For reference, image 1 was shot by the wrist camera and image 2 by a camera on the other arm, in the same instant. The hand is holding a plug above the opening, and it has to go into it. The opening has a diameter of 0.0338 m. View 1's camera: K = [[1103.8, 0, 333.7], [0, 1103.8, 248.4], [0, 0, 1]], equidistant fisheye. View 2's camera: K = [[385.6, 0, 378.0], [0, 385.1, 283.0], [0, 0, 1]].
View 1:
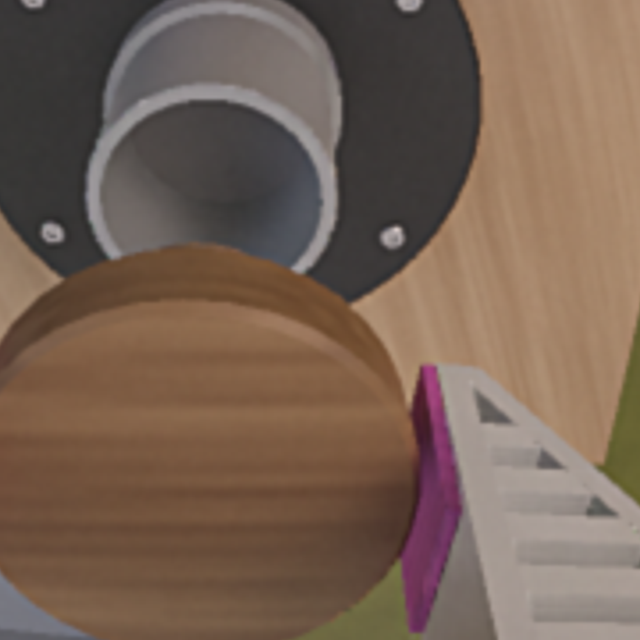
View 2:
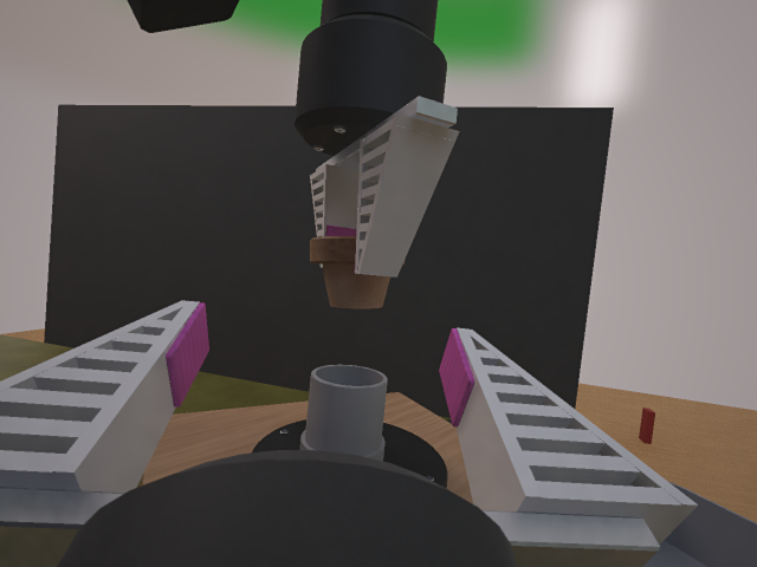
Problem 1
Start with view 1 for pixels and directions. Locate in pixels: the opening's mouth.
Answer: (210, 202)
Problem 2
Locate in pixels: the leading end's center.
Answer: (196, 335)
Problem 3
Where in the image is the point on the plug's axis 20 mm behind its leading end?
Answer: (192, 432)
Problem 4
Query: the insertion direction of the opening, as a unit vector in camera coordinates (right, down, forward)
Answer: [-0.04, -0.51, 0.86]
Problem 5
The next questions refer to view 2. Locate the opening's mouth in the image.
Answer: (349, 375)
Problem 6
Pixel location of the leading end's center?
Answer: (356, 306)
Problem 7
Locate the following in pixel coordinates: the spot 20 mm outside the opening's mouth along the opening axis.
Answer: (353, 335)
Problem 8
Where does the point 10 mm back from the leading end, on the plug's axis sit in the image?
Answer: (356, 285)
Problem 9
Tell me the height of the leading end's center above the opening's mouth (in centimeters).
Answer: 3.48 cm
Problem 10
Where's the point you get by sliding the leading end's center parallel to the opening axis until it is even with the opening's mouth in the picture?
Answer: (349, 374)
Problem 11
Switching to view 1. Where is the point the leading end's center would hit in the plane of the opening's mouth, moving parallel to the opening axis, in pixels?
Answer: (212, 202)
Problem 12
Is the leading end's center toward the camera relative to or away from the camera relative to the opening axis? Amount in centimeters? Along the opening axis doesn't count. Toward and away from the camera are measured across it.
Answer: 0.00 cm
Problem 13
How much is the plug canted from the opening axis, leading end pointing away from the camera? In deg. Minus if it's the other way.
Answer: +4
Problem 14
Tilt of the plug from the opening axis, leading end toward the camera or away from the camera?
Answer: Away
